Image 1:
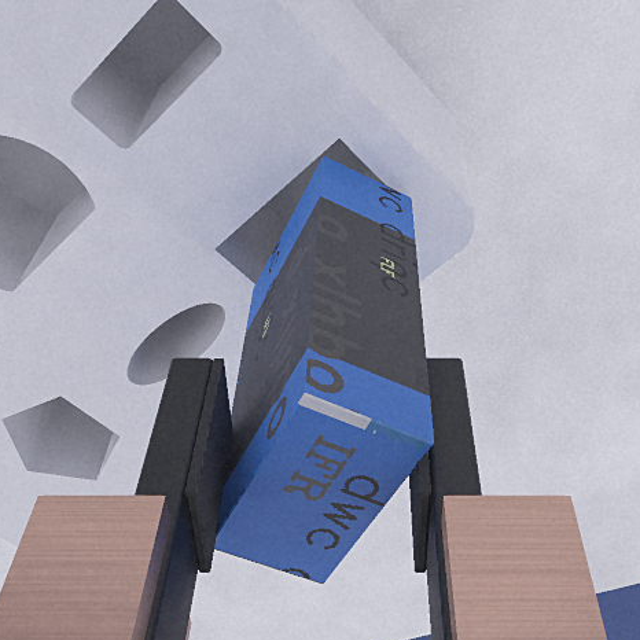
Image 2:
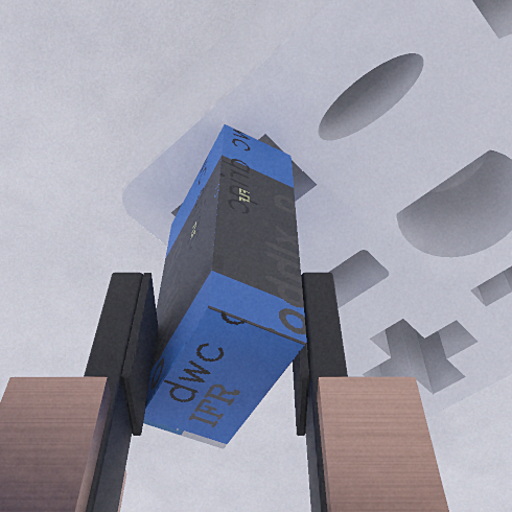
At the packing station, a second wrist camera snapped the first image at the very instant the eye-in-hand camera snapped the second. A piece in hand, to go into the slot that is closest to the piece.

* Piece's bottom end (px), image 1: [329, 244]
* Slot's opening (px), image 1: [311, 230]
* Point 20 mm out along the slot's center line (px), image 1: [306, 276]
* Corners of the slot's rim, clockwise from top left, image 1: [214, 249], [339, 137], [410, 210], [286, 310]
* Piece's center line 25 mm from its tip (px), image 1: [325, 306]
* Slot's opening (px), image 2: [242, 199]
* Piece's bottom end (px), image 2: [229, 190]
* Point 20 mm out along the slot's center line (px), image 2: [241, 237]
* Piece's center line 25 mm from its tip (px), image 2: [226, 238]
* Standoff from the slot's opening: 0.5 mm
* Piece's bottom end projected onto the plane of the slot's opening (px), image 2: [229, 189]
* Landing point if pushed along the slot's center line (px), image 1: [329, 243]
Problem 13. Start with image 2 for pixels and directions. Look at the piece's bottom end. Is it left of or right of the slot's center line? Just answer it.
Left
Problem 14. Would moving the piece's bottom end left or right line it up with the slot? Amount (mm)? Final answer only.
Right, 4.3 mm
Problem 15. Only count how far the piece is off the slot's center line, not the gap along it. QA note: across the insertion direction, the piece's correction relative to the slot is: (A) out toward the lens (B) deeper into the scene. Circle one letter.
B
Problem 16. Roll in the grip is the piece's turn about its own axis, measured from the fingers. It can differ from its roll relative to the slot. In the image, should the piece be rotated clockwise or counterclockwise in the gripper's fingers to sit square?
counterclockwise
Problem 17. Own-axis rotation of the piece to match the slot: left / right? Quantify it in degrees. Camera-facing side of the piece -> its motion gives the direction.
Right, 20 degrees
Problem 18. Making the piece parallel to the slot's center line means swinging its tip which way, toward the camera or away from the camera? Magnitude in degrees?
Toward, 1 degree
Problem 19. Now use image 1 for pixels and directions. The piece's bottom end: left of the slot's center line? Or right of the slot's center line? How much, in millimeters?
Right, 4.4 mm
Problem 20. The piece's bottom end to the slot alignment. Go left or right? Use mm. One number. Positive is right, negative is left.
-4.4
